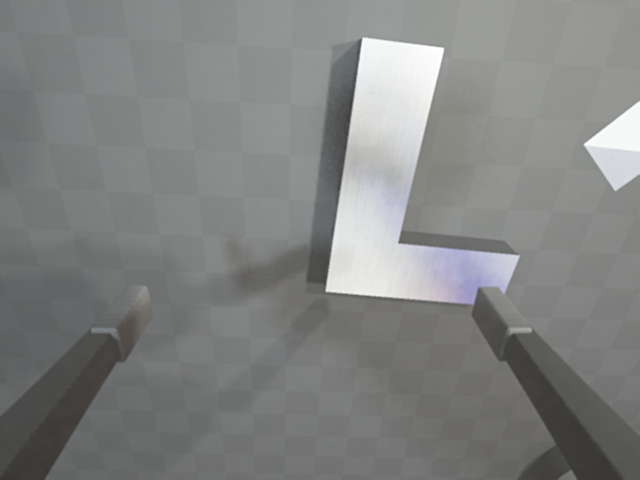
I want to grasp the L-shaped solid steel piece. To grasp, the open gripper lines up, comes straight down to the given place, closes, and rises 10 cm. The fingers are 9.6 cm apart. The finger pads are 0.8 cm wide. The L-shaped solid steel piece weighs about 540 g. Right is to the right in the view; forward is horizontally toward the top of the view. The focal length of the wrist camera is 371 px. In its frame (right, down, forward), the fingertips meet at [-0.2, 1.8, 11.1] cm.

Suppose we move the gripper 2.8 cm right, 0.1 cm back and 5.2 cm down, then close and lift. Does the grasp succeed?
No.

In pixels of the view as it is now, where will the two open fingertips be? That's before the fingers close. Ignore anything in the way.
[266, 228] and [491, 229]

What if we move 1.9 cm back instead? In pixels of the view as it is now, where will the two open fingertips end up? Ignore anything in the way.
[163, 350] and [462, 350]

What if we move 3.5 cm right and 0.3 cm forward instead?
[267, 291] and [591, 292]

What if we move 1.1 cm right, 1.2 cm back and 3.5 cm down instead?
[220, 272] and [461, 273]

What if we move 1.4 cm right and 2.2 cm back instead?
[208, 357] and [503, 356]

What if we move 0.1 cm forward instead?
[150, 296] and [474, 297]

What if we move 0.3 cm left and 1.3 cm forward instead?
[130, 263] and [471, 264]

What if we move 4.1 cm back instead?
[176, 398] and [453, 397]
